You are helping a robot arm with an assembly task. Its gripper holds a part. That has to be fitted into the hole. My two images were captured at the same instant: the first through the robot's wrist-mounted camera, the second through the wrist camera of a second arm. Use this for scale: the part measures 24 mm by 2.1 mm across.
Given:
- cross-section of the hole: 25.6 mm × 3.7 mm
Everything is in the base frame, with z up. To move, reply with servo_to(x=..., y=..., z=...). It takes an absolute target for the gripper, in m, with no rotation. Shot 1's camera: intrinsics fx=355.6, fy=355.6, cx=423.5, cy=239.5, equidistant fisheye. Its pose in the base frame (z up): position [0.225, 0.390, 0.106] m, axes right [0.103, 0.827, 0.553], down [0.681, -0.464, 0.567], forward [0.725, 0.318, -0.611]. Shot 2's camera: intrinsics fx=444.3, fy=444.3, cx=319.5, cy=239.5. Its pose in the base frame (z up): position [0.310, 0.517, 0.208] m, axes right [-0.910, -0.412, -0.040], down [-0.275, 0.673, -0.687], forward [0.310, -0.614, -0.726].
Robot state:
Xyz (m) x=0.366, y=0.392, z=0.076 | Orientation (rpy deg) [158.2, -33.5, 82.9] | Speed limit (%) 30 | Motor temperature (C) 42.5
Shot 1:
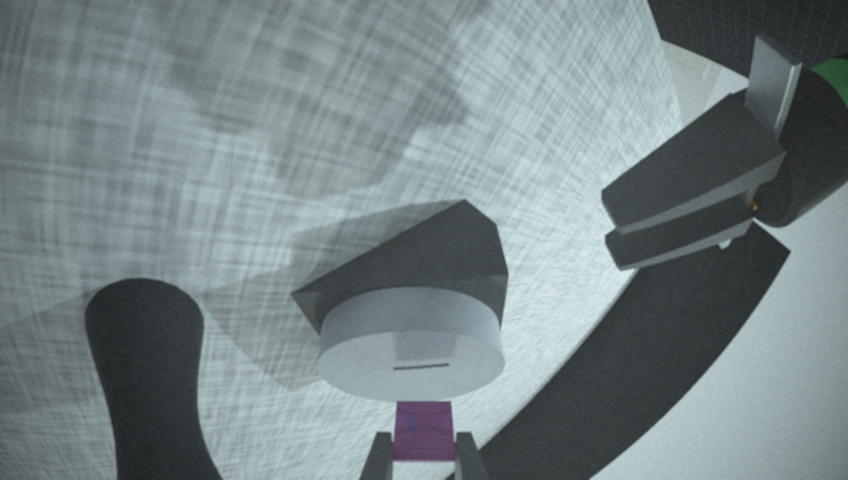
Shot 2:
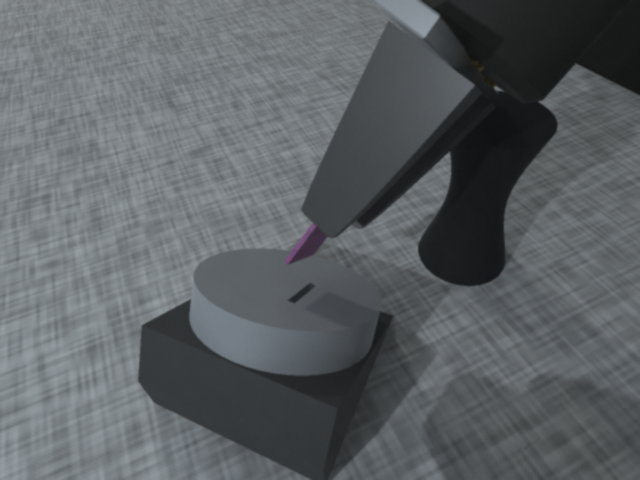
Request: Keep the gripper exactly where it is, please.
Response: servo_to(x=0.366, y=0.392, z=0.076)
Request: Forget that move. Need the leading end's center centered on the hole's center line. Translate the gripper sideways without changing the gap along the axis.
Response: servo_to(x=0.361, y=0.392, z=0.076)
